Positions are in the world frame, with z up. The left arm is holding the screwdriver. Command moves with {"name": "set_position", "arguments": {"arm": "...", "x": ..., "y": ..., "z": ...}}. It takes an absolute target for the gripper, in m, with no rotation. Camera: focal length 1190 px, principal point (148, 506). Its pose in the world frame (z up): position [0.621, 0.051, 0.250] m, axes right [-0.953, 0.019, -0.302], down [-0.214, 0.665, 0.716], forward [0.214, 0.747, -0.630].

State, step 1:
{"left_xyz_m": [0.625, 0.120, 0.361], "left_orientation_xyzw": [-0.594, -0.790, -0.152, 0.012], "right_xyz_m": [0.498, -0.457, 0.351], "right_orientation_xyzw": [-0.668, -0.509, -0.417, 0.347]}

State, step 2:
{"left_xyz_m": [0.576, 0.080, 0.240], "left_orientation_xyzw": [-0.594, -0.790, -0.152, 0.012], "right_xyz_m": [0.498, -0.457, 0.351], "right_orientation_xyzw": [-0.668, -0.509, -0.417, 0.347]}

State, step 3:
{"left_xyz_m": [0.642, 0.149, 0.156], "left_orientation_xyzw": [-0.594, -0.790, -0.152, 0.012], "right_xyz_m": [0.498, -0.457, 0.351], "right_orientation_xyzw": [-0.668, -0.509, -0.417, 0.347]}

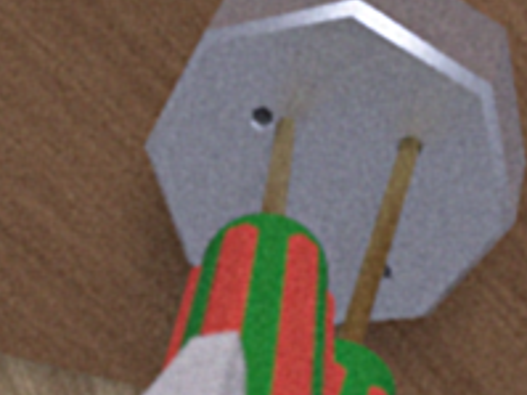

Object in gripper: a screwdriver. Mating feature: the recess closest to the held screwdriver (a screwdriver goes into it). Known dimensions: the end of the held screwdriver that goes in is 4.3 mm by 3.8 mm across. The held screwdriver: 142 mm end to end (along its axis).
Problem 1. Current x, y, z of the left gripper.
[0.642, 0.149, 0.156]

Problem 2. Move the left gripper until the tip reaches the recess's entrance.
{"name": "set_position", "arguments": {"arm": "left", "x": 0.647, "y": 0.148, "z": 0.155}}
